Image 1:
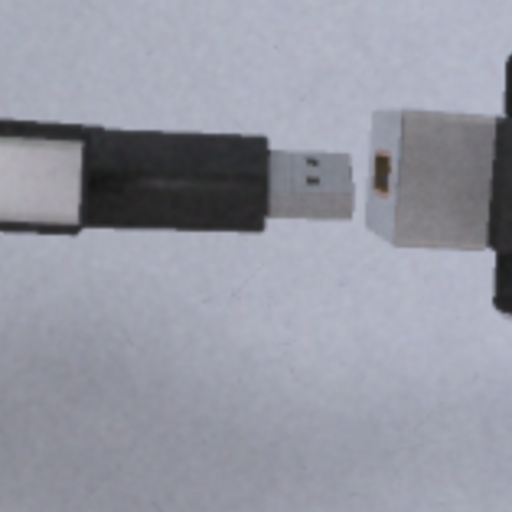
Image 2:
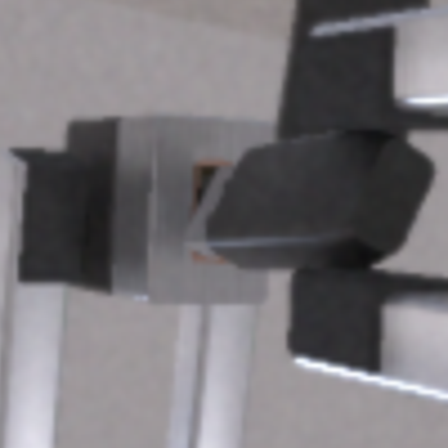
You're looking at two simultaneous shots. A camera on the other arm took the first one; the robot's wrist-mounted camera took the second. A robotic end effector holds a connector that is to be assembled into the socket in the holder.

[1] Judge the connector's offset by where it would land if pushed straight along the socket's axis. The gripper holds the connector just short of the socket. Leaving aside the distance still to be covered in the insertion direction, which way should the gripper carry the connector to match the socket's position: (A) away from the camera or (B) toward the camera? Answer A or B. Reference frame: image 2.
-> A
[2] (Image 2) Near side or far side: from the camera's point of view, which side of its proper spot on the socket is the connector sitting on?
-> Near side
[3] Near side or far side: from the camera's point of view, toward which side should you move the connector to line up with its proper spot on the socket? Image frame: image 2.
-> Far side
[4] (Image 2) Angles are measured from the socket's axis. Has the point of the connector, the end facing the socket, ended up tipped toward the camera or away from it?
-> Away from it
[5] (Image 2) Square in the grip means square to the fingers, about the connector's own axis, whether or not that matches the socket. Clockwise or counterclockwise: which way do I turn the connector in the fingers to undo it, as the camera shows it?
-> counterclockwise
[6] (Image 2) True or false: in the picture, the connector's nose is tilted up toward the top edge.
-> False
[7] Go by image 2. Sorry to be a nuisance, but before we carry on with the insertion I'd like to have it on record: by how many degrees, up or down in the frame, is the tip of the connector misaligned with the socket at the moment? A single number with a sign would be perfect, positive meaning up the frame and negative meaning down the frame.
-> -3.6°
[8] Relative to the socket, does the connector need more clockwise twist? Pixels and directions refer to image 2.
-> No.
